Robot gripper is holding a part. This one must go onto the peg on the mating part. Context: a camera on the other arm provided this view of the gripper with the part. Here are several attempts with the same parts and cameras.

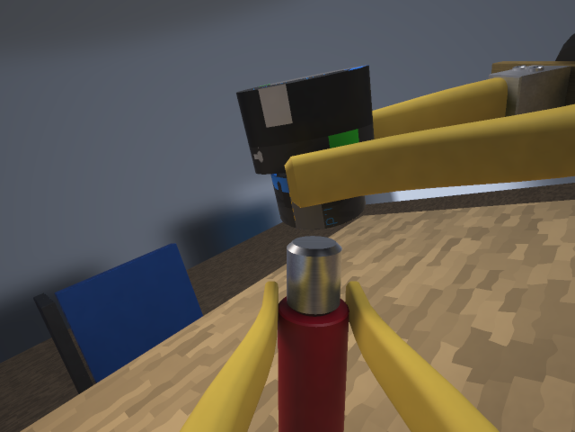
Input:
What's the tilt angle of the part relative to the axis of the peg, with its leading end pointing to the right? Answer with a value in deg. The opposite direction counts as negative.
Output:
9

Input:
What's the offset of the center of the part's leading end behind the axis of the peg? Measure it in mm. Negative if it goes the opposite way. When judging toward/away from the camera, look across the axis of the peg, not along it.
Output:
-1.2
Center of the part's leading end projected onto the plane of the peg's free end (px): (321, 243)

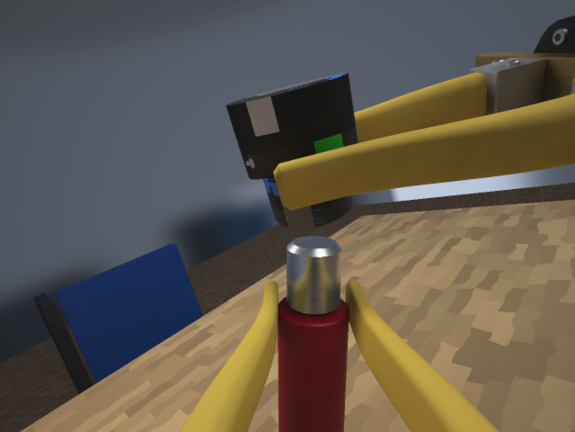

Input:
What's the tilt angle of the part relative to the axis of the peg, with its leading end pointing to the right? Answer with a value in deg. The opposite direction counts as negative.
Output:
12

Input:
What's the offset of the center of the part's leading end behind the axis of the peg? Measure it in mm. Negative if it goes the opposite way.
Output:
5.3
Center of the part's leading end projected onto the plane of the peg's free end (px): (312, 237)

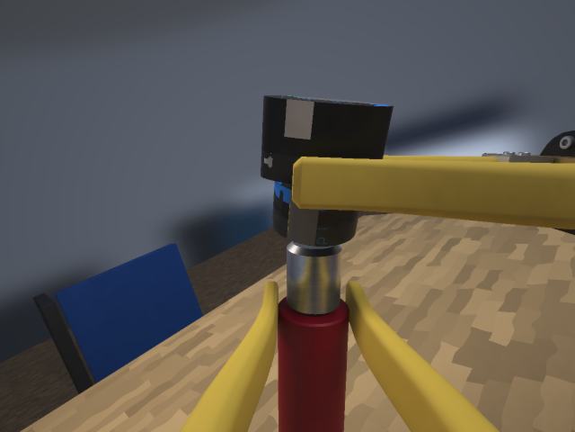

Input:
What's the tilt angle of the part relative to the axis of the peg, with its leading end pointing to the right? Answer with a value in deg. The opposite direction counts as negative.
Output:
-5

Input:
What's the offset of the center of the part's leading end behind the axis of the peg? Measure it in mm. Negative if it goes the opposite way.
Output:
-0.1
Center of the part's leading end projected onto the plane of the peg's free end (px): (313, 242)

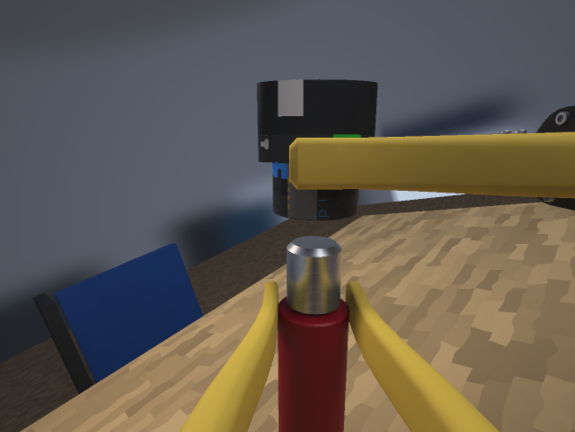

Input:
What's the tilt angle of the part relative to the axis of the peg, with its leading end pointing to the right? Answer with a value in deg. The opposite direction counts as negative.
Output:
0

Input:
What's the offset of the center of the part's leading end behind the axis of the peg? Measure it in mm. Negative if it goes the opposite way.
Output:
0.0
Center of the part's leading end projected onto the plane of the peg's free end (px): (314, 242)

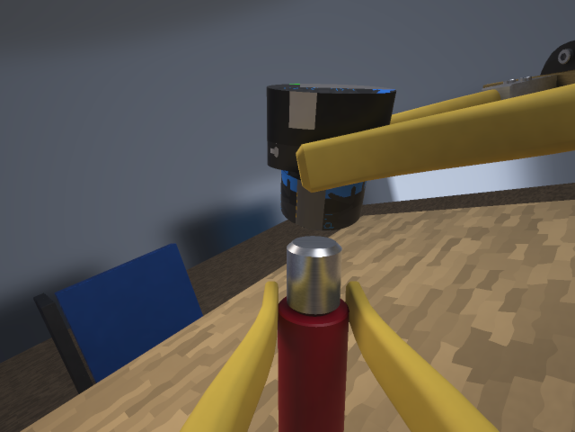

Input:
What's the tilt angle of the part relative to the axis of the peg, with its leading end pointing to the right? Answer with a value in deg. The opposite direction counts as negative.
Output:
-3

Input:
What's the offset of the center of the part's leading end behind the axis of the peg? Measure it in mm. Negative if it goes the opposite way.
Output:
6.0
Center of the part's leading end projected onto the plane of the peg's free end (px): (319, 237)
